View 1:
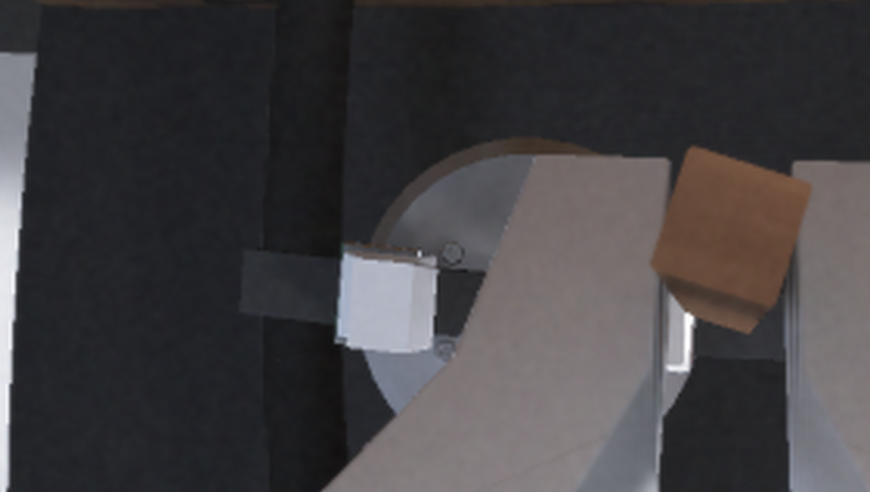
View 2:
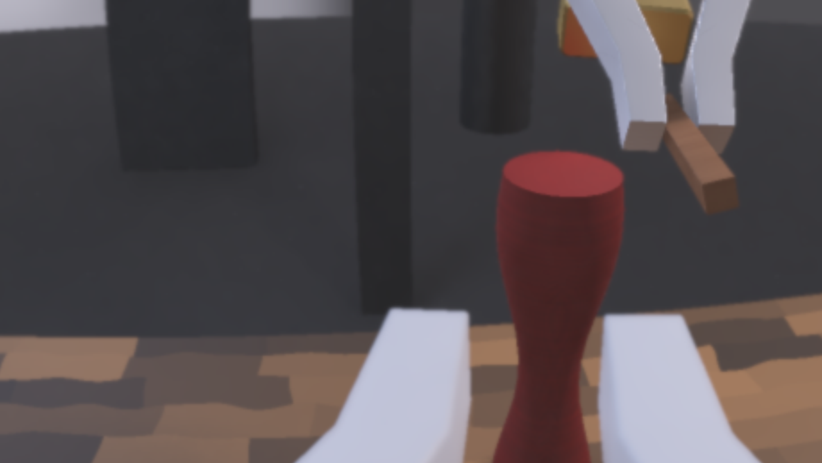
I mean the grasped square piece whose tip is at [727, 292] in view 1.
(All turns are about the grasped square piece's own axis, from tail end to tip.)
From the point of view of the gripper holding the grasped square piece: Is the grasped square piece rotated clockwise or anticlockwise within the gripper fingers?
Clockwise
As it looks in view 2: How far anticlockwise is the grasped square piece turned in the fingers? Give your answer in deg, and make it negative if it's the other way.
17
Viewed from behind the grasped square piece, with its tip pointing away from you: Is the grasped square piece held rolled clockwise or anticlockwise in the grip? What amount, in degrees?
Clockwise, 17°
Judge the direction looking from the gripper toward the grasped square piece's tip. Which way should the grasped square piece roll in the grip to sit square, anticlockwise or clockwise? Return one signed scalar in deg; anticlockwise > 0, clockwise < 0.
17
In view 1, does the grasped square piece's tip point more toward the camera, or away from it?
Away
